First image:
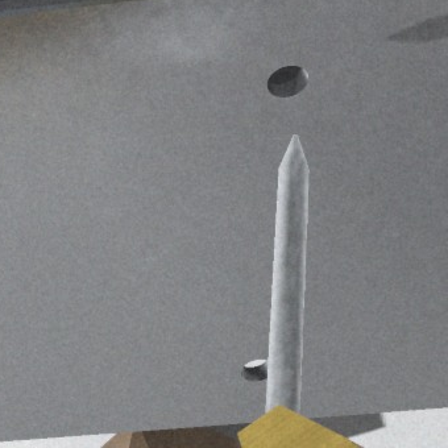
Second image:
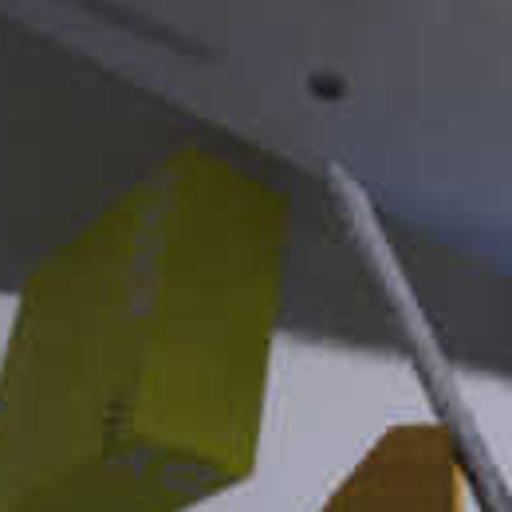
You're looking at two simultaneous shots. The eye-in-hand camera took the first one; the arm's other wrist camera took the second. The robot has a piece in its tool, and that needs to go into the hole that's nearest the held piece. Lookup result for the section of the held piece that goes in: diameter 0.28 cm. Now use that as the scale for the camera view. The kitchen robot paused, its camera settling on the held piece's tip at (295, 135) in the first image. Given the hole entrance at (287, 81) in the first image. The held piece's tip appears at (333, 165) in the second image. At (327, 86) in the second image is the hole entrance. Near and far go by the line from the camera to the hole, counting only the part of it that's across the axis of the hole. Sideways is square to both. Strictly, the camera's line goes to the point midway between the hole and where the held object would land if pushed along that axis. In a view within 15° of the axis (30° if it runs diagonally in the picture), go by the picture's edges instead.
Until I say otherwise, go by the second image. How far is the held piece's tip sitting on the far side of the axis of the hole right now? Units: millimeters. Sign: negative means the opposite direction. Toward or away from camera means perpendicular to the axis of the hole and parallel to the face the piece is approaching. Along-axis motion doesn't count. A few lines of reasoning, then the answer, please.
The second image: tip at (333, 165), hole at (327, 86)
The first image: tip at (295, 135), hole at (287, 81)
Let g be the gap along the axis, d the offset away from the second image's camera, and s the offset to the right in the second image
s ≈ 1.5 mm
In the second image it looks 7.5 mm out along the axis: 0.73 g + 0.69 d - 0.01 s = 7.5
In the first image it looks 5.1 mm out along the axis: 0.66 g - 0.74 d + 0.09 s = 5.1
Solving: g = 9.0 mm, d = 1.3 mm
Final answer: 1.3
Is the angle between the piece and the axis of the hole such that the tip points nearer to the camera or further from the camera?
further
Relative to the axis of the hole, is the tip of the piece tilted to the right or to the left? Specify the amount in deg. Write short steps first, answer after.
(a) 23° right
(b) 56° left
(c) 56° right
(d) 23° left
Tip at (333, 165)
30 mm back along its center line: (450, 409)
If it were straight, that would be at (304, 439)
The difference has a component of 141.0 px to the right
At about 11.89 px/mm, that's 141.0 / 11.89 = 11.9 mm
Its tail end leans asin(11.9 / 30) = 23° that way, so its tip points to the left
Final answer: d
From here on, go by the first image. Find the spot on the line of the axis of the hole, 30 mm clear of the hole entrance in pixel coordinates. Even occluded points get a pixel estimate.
(395, 292)
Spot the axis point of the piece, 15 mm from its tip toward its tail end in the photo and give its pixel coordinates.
(289, 269)
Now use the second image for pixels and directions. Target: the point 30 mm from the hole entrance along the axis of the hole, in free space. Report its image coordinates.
(298, 337)
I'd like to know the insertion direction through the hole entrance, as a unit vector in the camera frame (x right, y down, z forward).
[0.00, -0.82, 0.57]
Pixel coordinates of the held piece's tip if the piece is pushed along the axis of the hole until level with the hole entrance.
(341, 97)
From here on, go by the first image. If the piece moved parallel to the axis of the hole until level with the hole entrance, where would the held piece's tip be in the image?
(268, 80)
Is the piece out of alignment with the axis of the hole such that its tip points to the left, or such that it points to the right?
right
